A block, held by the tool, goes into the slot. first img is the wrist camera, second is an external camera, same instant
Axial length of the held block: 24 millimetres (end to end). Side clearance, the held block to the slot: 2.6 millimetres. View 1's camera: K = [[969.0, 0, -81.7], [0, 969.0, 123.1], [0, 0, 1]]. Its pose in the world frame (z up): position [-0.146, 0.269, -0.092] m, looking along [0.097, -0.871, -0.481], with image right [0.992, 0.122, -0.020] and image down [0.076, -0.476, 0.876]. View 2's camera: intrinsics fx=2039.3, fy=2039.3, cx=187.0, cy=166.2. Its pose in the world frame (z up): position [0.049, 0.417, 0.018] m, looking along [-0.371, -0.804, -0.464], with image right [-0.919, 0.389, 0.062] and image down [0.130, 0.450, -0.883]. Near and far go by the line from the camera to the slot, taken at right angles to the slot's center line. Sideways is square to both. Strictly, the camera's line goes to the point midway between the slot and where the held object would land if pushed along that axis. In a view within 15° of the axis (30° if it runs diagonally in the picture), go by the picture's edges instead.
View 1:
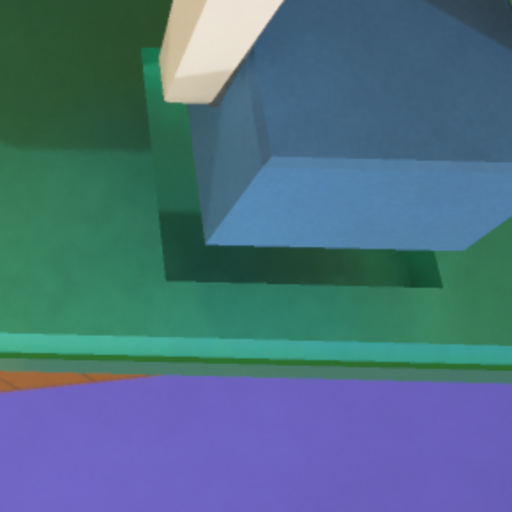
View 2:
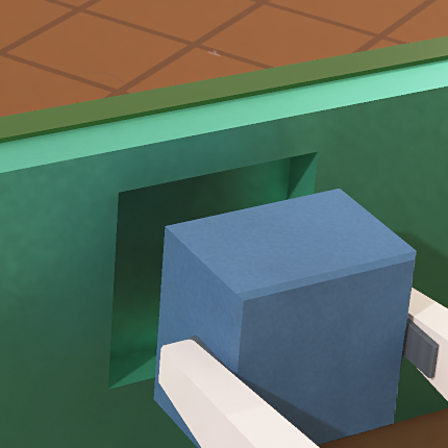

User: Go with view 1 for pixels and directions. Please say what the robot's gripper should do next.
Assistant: It's lined up and straight, so push it straight in.
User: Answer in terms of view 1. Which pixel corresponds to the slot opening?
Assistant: (282, 160)
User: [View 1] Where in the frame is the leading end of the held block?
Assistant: (309, 137)
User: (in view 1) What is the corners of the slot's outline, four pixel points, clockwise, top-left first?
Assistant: (140, 47), (384, 54), (443, 288), (165, 281)
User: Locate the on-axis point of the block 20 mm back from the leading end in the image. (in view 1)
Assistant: (372, 57)
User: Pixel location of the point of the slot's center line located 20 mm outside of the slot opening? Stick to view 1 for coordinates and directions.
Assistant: (337, 89)
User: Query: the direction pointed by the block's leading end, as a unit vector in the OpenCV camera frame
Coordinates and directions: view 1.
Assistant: [-0.02, 0.48, 0.88]
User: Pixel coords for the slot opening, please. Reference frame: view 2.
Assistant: (213, 270)
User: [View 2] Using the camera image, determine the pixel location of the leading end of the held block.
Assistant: (243, 291)
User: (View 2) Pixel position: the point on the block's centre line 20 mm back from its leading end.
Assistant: (308, 352)
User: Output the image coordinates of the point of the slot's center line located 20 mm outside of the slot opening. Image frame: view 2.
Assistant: (274, 329)
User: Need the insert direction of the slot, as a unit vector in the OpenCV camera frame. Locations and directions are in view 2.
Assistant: [-0.48, -0.43, 0.76]
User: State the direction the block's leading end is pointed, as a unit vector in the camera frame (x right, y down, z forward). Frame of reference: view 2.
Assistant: [-0.48, -0.43, 0.76]
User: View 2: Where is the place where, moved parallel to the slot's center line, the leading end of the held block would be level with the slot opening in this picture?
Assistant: (214, 262)
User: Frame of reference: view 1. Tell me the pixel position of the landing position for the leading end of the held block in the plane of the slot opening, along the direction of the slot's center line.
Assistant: (283, 169)
